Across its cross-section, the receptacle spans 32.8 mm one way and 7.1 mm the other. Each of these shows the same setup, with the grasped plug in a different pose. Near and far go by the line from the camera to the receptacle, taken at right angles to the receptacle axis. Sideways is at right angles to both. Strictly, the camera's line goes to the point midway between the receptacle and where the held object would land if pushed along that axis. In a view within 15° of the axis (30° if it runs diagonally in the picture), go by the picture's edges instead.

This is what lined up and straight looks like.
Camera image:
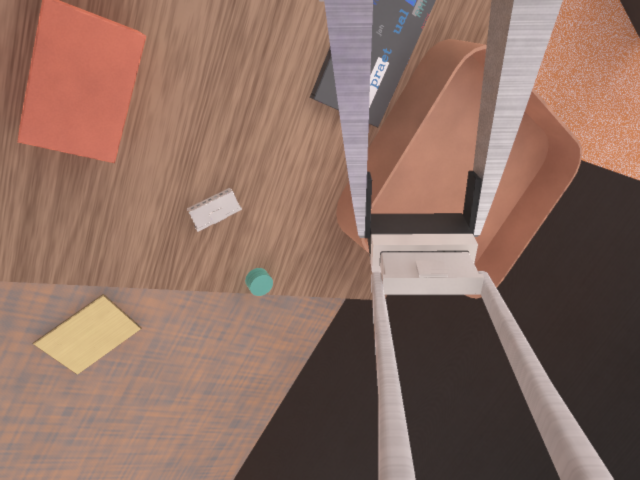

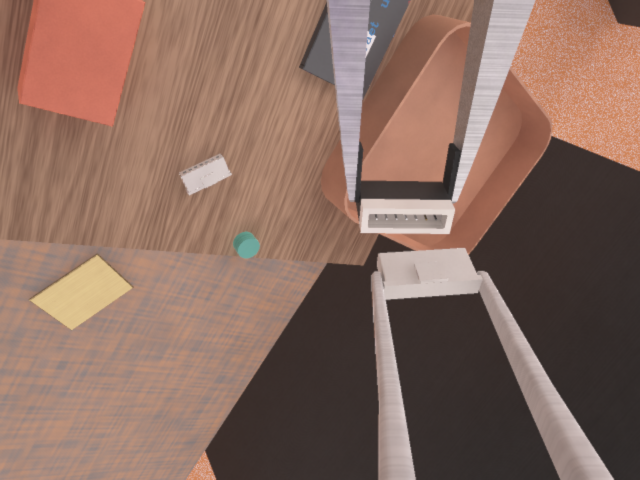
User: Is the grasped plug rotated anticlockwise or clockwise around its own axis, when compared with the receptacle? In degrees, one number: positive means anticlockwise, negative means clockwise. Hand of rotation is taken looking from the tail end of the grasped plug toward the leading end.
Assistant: +1.9
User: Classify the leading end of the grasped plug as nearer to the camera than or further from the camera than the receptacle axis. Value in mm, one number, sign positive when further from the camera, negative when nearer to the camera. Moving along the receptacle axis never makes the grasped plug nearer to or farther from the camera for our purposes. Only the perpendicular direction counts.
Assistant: -2.0
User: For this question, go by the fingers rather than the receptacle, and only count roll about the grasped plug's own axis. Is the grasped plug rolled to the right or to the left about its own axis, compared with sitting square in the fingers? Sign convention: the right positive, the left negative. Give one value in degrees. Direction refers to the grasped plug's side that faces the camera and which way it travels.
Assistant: +1.3
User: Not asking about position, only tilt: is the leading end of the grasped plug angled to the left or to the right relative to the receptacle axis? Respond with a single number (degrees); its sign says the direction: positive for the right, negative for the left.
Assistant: -1.1
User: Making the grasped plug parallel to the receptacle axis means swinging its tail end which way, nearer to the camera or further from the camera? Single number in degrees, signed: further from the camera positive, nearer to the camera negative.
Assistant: -8.6

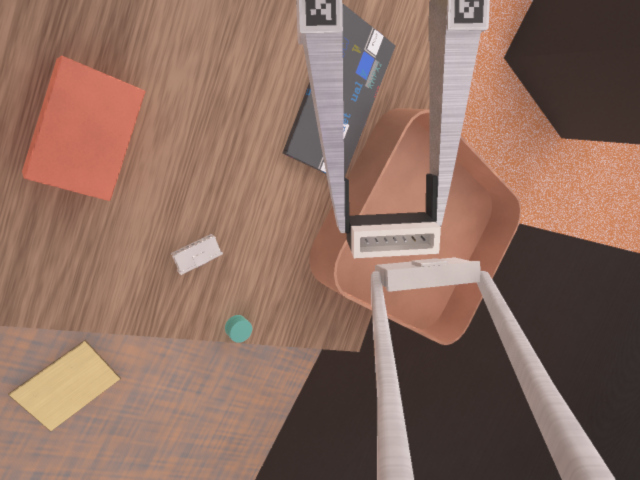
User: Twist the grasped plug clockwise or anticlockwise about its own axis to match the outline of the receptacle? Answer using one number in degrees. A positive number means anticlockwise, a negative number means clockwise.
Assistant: 0.0
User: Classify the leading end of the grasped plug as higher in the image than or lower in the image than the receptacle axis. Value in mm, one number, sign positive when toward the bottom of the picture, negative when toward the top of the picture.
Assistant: -0.1
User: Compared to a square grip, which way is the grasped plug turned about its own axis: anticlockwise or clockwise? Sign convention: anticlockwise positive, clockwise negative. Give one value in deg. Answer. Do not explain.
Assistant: +3.2
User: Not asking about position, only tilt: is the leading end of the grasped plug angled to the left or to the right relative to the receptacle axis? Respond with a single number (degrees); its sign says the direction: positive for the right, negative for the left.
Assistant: -6.8
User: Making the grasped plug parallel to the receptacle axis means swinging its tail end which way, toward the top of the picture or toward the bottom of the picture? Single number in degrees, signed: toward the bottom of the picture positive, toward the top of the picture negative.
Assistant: +15.4

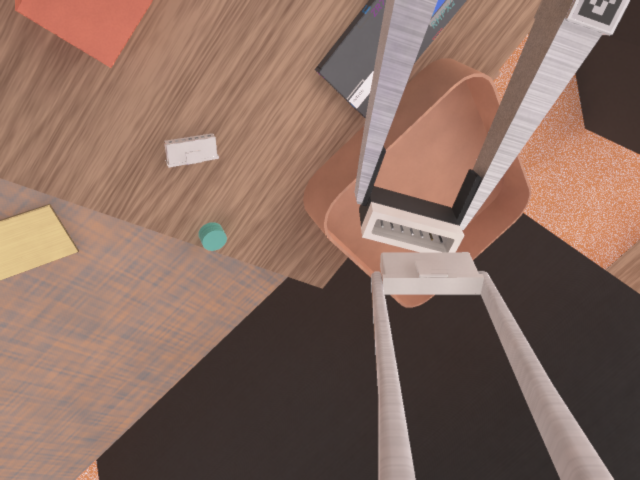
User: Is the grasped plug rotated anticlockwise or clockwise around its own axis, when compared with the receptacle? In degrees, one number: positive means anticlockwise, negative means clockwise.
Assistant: +17.3
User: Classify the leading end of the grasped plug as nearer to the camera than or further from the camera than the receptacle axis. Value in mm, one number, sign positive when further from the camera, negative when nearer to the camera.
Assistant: +2.6
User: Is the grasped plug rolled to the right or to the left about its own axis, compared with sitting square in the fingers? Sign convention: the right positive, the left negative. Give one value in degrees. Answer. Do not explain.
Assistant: 0.0
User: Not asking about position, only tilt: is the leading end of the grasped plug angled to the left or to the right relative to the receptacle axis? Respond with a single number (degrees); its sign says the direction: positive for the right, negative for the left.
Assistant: 0.0
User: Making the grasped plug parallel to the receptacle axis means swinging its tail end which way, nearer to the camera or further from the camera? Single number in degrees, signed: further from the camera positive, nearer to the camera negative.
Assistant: 0.0

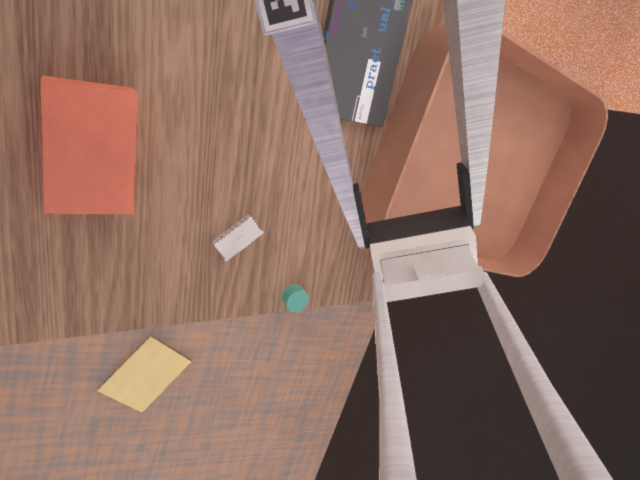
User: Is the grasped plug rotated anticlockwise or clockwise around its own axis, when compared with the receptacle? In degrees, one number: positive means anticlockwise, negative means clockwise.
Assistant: 0.0
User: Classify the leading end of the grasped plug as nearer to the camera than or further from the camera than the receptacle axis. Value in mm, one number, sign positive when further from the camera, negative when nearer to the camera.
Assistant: -0.2
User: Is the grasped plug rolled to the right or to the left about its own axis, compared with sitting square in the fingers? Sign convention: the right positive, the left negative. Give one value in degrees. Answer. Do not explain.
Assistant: -12.0
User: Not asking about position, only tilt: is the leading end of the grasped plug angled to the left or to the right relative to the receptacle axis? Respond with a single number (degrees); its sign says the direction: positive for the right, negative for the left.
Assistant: +0.1
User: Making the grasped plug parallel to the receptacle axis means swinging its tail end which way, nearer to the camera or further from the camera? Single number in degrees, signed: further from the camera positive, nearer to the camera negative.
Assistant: 0.0

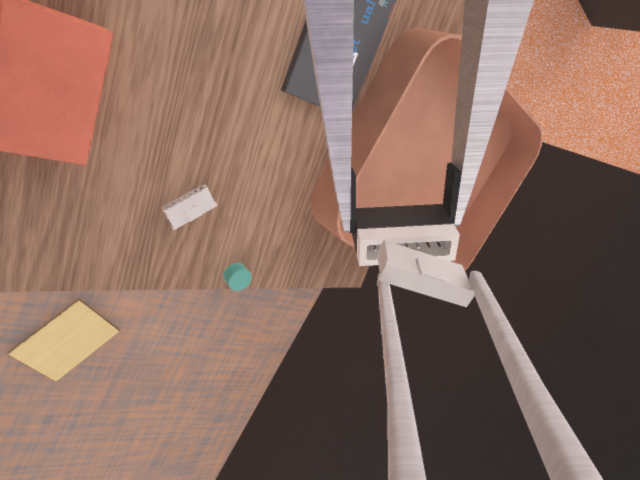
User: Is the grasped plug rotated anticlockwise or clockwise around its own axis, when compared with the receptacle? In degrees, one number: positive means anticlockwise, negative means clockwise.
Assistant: -20.9
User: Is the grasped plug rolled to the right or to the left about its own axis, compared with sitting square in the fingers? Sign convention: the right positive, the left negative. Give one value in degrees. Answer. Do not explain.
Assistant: +20.9
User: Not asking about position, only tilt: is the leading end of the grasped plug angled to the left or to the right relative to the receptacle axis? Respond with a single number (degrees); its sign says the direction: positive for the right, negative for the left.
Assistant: +3.9
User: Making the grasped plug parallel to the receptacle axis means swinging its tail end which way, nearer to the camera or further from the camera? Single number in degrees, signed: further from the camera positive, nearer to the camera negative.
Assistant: +3.6
